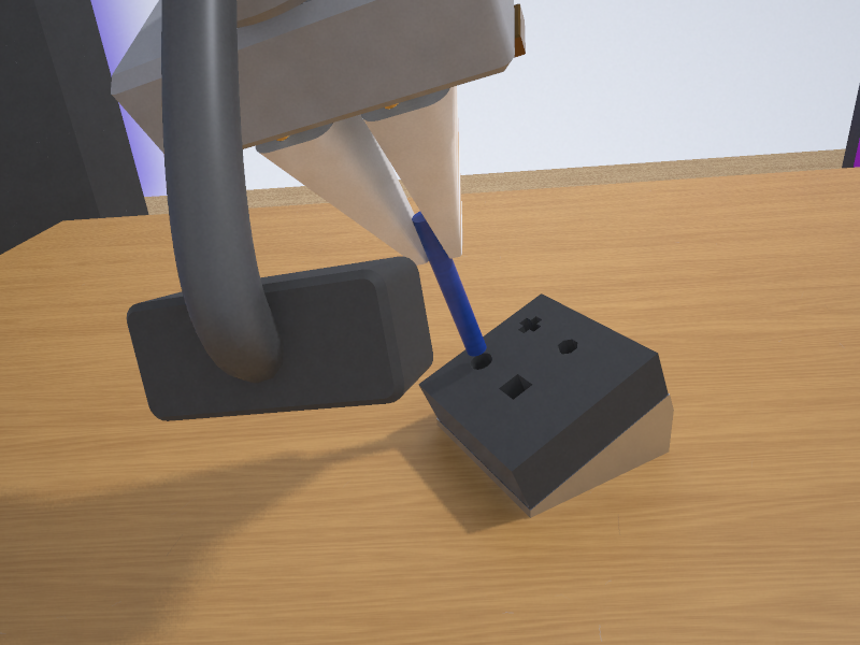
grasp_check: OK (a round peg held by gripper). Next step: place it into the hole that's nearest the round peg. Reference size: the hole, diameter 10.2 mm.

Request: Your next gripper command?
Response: Tilt the round peg's back end 3 degrees left and 2 degrees away from the camera, pivoting on its tip. Then push it straight in.
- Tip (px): [476, 349]
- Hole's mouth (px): [481, 361]
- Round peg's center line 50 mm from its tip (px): [439, 256]
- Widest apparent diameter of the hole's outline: 23 px
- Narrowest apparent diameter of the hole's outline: 14 px
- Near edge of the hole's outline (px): [484, 367]
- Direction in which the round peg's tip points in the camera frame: [0.33, 0.74, 0.58]
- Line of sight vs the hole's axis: 51 degrees
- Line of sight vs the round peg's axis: 51 degrees
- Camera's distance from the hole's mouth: 27.7 cm
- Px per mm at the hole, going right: 2.3
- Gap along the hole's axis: 6.8 mm
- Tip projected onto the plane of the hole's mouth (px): [481, 360]
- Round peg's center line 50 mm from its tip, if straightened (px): [433, 256]
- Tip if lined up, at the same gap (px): [476, 350]
